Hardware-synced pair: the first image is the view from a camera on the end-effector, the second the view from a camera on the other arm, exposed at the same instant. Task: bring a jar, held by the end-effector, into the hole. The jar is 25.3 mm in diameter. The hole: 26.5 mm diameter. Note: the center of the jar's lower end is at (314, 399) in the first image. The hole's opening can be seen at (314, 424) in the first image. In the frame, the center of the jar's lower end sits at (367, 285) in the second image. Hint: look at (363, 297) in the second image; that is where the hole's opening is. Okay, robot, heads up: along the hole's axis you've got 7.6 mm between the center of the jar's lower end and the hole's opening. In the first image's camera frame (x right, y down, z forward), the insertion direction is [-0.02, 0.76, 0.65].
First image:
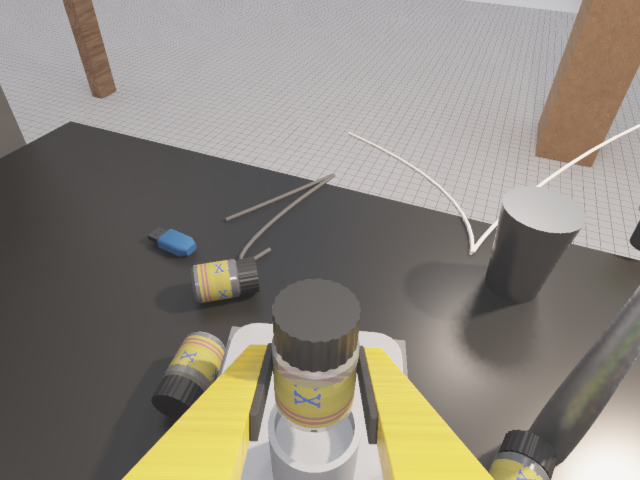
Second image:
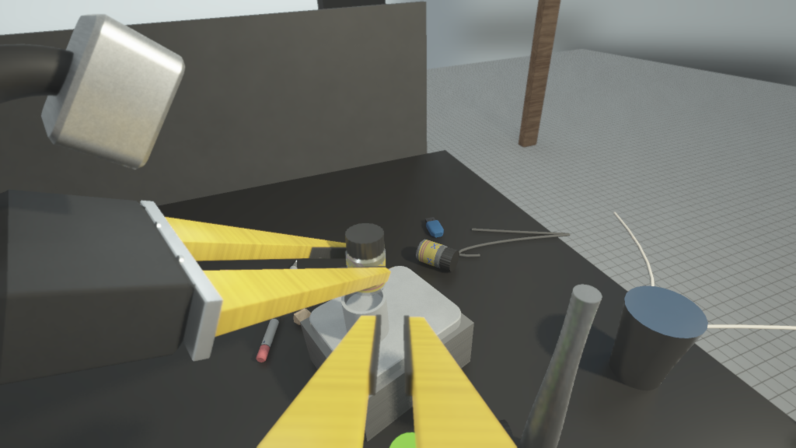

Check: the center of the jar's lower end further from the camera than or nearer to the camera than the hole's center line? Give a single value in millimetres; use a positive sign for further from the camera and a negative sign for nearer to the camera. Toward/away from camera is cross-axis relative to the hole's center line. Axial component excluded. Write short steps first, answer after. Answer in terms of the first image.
The first image: lower end at (314, 399), hole at (314, 424)
The second image: lower end at (367, 285), hole at (363, 297)
Let g be the gap along the axis, d the offset away from the first image's camera, and s the offset to the right in the first image
s ≈ -0.4 mm
In the first image it looks 7.3 mm out along the axis: 0.46 g + 0.89 d = 7.3
In the second image it looks 7.3 mm out along the axis: 0.72 g + 0.36 d - 0.59 s = 7.3
Solving: g = 7.7 mm, d = 4.2 mm
So: 4.2
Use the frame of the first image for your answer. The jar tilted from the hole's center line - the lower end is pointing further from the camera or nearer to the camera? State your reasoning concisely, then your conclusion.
If it were straight, the jar would be seen about 30° from end-on
It's seen about 34° from end-on
Its back end leans 34 - 30 = 4° further from the camera, so its lower end points nearer to the camera
So: nearer
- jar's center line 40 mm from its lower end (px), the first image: (316, 312)
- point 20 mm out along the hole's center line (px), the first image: (315, 390)
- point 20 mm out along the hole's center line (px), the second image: (360, 274)
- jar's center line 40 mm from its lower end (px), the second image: (364, 235)
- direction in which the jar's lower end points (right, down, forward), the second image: [0.00, 0.85, 0.52]
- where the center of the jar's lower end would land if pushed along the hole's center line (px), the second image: (368, 293)
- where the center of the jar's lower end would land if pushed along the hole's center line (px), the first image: (313, 411)
